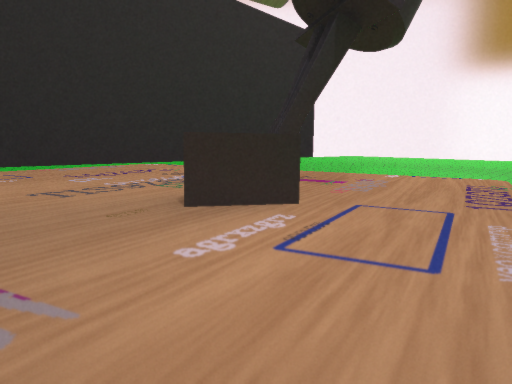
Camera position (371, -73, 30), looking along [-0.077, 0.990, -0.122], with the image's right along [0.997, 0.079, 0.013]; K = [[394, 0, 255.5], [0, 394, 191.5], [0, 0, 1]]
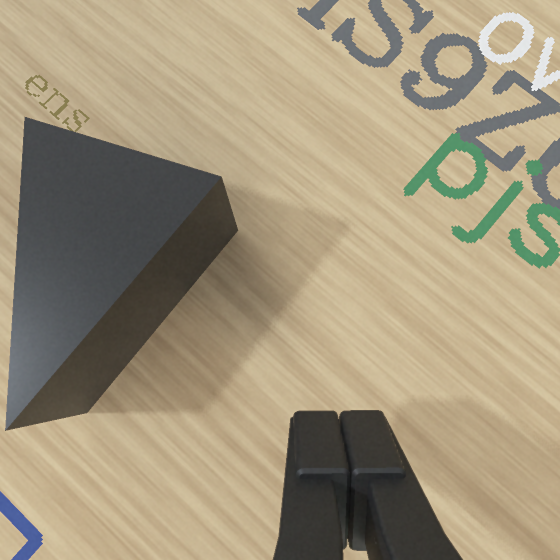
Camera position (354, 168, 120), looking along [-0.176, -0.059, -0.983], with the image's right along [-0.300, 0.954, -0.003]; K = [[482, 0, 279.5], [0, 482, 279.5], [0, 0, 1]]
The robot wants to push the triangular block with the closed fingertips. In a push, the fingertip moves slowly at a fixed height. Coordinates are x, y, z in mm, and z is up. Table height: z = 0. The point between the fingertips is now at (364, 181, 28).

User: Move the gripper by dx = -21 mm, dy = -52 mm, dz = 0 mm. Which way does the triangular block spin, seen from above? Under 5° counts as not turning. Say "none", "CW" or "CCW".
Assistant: none
